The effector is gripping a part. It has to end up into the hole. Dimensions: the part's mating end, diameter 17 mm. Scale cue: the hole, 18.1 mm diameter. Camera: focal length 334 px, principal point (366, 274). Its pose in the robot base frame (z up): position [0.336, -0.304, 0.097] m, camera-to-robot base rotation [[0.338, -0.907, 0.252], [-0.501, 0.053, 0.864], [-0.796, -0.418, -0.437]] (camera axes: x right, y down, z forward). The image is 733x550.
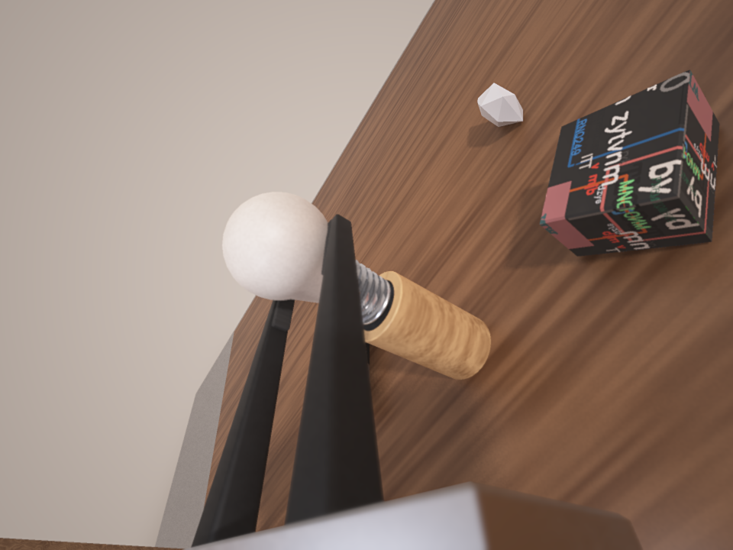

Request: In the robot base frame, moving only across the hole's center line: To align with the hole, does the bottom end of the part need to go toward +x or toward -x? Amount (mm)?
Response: 0.7 mm -x
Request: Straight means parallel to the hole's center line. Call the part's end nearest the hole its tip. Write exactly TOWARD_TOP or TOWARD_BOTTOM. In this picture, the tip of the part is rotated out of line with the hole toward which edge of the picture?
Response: TOWARD_BOTTOM
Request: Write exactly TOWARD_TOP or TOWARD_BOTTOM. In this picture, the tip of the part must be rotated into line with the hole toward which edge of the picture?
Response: TOWARD_TOP
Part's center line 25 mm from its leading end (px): (311, 265)
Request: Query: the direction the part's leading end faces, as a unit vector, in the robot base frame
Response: [-0.05, 0.08, -1.00]
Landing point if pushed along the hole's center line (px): (376, 302)
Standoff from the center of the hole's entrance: 0.9 mm
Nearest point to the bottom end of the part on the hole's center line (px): (374, 303)
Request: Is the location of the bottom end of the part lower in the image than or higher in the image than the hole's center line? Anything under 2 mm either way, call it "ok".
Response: ok
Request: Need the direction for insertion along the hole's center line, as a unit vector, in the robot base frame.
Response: [0.00, 0.00, -1.00]
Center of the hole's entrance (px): (376, 304)
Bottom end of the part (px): (373, 301)
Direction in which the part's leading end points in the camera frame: [0.73, 0.47, 0.49]
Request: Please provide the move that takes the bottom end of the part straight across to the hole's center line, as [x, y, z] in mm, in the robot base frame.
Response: [-0.7, -0.6, 0.0]
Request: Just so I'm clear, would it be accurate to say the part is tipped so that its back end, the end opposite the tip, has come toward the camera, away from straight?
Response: Yes
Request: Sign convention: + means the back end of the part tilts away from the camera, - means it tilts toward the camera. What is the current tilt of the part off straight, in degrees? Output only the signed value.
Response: -4.1
